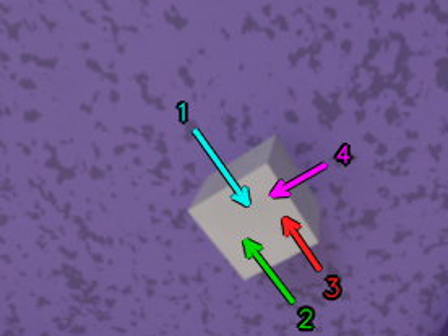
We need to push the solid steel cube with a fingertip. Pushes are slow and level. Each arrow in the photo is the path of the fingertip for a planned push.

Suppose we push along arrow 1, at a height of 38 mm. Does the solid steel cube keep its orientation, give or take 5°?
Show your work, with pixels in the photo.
The push goes from (195, 131) to (246, 203).
In the photo, it goes mostly down.
The center of mass is at (260, 207). Projected to the push's height, it's at (257, 216).
The push's line passes through the center of mass.
Pushing down, through the center of mass, slides it with almost no turn.
Answer: Yes
